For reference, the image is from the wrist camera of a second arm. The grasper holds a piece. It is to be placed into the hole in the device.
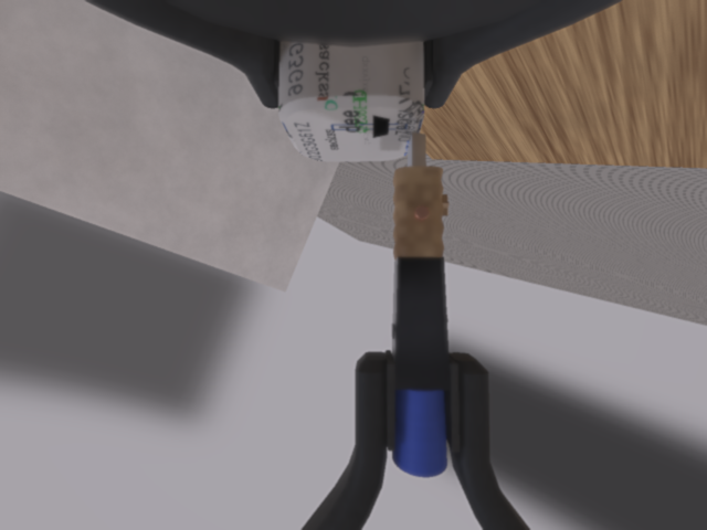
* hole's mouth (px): (381, 127)
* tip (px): (416, 141)
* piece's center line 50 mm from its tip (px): (418, 383)
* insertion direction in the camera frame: [0.00, -1.00, 0.09]
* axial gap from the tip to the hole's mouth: 1.6 mm
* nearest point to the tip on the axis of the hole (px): (381, 134)
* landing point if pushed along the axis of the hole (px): (416, 134)

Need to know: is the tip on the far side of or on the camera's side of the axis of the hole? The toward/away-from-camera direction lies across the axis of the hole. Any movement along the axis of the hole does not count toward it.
far side

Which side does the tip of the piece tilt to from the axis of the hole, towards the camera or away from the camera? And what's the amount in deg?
towards, 0.1°

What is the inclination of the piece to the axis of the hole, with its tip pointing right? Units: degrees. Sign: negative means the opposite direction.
0.1
